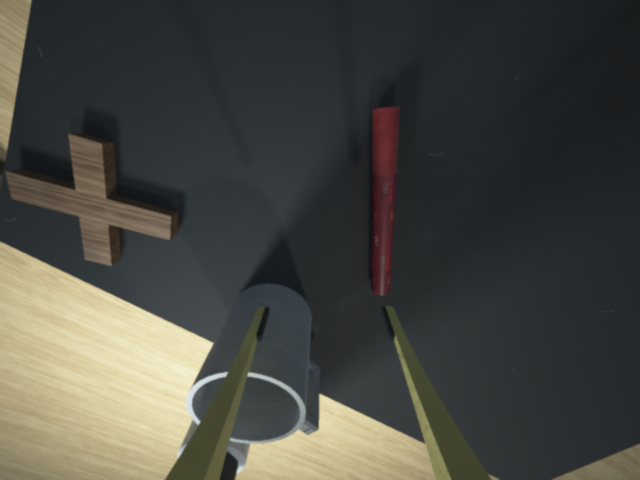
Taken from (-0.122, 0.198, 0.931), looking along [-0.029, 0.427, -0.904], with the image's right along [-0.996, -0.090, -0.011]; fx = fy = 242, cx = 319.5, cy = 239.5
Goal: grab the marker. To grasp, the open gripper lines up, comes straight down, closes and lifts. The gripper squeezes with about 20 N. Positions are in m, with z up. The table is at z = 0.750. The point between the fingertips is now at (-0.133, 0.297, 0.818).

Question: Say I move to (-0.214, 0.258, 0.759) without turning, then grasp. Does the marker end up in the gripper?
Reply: No

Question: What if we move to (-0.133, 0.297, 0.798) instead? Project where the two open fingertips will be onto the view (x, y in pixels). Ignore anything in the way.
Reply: (275, 289) and (374, 288)

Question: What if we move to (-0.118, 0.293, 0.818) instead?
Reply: (244, 301) and (358, 301)

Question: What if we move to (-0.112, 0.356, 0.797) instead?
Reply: (247, 347) and (333, 347)

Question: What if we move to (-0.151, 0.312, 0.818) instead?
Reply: (297, 330) and (404, 330)

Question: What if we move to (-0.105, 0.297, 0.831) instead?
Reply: (213, 322) and (335, 321)

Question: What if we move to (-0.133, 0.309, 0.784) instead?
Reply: (278, 290) and (368, 290)

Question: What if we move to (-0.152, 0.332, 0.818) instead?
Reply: (298, 352) and (399, 352)

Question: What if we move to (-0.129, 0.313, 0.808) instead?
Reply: (266, 318) and (367, 317)
